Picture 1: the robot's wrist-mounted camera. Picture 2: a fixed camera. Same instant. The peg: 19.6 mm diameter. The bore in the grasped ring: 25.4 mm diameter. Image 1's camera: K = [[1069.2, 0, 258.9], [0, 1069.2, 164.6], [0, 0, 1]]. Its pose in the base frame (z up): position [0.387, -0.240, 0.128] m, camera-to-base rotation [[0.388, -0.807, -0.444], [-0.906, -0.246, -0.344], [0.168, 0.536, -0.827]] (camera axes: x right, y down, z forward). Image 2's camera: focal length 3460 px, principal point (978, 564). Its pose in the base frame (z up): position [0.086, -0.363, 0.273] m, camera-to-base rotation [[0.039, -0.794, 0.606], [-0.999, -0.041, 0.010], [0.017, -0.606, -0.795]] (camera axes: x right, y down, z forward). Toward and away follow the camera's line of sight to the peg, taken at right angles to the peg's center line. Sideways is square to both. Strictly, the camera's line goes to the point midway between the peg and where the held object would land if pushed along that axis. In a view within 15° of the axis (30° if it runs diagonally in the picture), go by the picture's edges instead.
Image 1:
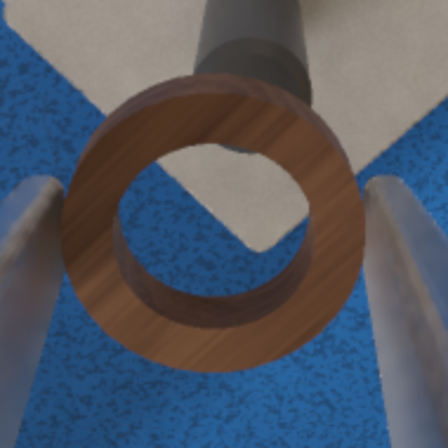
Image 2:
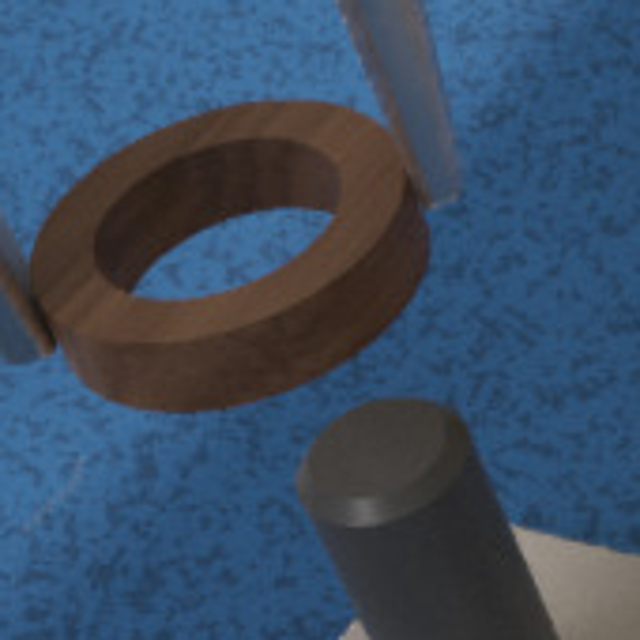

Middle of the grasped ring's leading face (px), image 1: (214, 211)
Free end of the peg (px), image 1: (250, 101)
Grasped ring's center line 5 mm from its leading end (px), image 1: (214, 226)
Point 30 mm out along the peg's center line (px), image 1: (249, 176)
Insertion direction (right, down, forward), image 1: [0.00, -0.39, 0.92]
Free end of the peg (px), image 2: (376, 447)
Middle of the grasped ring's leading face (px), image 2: (247, 288)
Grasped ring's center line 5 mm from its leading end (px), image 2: (231, 249)
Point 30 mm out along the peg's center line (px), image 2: (281, 241)
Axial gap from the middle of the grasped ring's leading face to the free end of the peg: 30 mm
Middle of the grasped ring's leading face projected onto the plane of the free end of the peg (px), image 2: (345, 492)
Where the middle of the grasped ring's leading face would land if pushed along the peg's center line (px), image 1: (221, 131)
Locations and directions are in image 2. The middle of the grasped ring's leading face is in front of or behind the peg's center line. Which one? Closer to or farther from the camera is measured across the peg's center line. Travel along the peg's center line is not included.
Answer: In front
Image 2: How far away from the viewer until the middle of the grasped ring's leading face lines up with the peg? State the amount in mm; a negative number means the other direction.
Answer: 5
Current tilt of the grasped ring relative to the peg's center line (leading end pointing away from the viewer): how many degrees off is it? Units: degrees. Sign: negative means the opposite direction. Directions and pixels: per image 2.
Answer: -2
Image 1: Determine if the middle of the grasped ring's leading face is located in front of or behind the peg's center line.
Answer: Behind
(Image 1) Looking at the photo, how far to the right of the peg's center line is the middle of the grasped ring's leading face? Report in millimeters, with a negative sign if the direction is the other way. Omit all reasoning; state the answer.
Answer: -4
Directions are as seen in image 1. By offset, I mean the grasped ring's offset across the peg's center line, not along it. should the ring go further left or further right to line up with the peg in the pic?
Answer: further right
